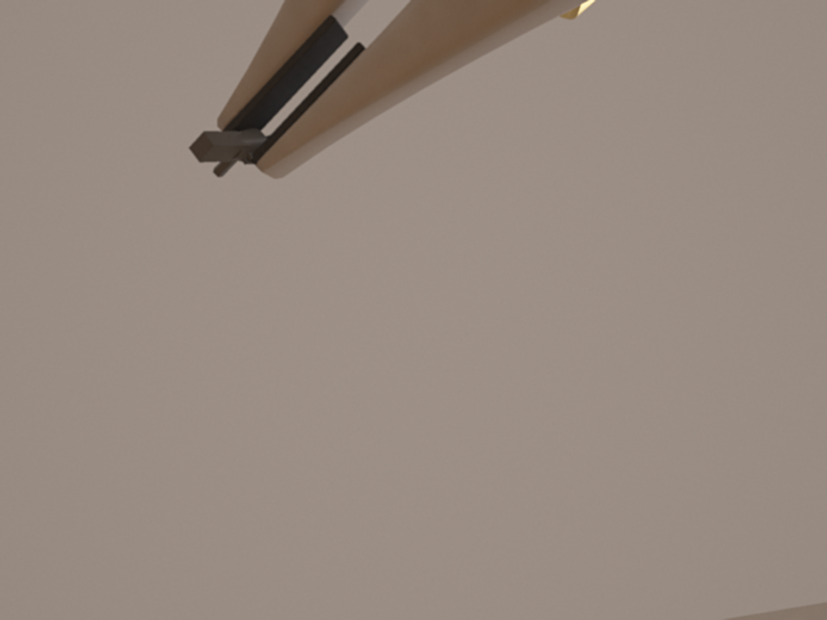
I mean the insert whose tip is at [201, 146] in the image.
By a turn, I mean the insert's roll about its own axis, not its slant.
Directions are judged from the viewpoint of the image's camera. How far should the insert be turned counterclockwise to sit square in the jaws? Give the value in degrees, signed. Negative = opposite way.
7

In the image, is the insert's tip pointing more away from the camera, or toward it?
Toward

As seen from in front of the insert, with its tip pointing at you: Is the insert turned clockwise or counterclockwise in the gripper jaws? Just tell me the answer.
Clockwise

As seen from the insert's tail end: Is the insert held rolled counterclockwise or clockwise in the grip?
Counterclockwise

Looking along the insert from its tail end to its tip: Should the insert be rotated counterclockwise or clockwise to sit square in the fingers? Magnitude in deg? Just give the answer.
Clockwise, 7 degrees
